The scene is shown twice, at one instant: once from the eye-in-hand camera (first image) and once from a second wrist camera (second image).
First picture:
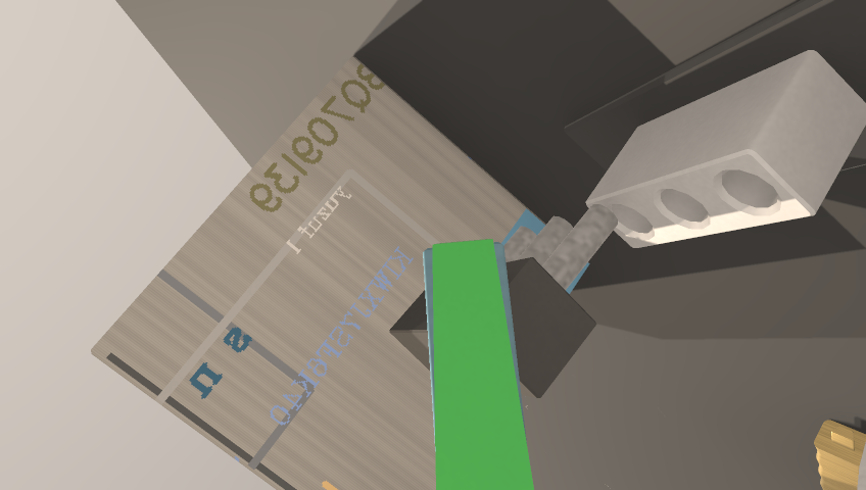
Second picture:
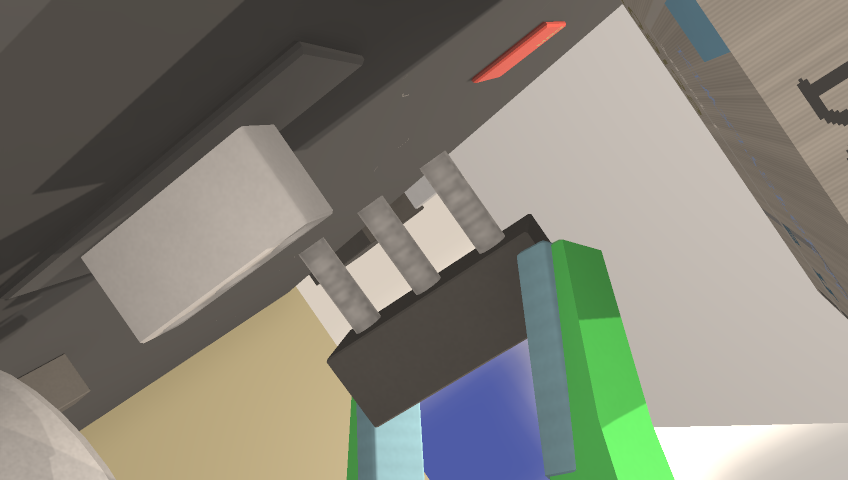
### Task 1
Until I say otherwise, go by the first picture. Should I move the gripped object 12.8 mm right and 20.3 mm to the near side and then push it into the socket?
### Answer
Not yet. Tilt the gripped object's back end 4° right and 2° to the far side, pivoting on its leading end. Then make that move, and push it straight in.
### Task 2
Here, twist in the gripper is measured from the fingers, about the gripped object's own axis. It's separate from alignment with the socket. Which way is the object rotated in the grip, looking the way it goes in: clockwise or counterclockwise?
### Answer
clockwise
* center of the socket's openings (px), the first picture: (681, 209)
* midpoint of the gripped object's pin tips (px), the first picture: (563, 226)
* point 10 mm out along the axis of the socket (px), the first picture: (644, 266)
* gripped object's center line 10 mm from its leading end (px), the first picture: (527, 270)
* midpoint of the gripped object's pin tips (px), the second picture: (369, 204)
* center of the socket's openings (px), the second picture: (237, 278)
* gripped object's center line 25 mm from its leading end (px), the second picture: (463, 334)
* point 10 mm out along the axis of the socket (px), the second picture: (274, 330)
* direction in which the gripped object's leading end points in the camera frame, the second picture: [-0.58, -0.81, -0.09]
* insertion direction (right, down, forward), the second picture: [-0.57, -0.82, -0.01]
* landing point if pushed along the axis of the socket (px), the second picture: (361, 191)
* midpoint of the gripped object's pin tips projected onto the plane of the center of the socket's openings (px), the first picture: (570, 215)
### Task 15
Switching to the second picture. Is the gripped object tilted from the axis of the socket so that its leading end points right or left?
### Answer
left
